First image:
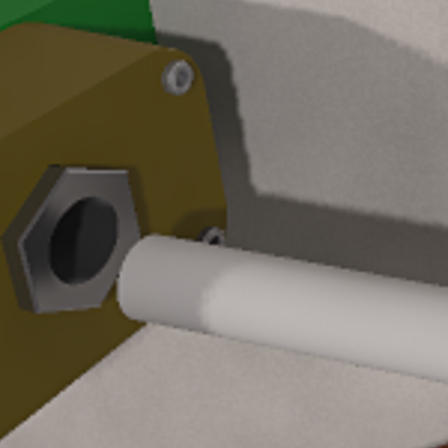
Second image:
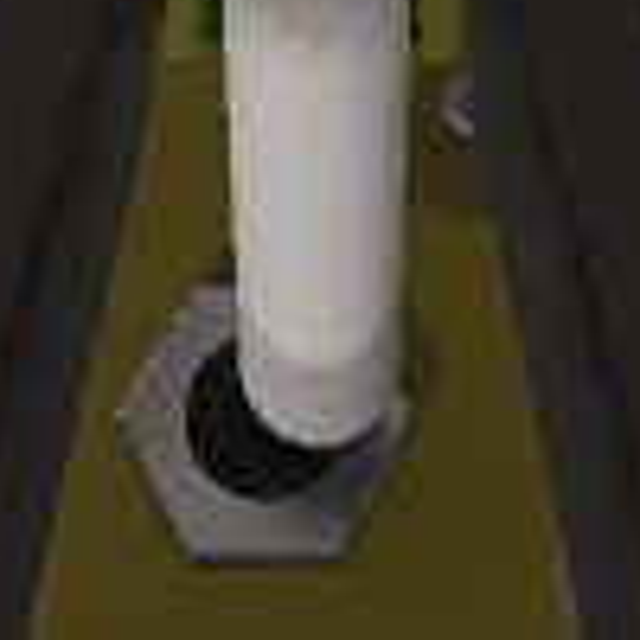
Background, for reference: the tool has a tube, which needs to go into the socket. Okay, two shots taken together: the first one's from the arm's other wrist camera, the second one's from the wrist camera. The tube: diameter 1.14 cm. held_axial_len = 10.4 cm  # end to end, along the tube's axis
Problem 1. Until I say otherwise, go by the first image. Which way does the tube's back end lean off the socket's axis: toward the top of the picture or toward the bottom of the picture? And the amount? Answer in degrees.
up, 3°
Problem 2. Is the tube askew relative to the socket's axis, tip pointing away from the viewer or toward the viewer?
toward
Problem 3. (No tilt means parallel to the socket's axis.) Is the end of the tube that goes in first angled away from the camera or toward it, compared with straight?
toward
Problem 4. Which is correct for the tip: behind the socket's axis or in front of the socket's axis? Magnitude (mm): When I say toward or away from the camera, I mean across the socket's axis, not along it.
behind, 3.1 mm
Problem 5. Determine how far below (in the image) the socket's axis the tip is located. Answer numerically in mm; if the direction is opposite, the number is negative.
+2.5
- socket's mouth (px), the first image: (84, 240)
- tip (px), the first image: (147, 277)
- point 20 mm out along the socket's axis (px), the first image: (202, 271)
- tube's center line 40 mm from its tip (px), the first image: (411, 328)
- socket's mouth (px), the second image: (265, 414)
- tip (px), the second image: (319, 362)
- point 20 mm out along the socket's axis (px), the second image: (263, 317)
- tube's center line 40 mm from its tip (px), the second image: (317, 94)
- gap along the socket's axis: 9.3 mm
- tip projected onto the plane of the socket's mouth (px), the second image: (318, 406)
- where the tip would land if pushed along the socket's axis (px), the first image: (93, 262)
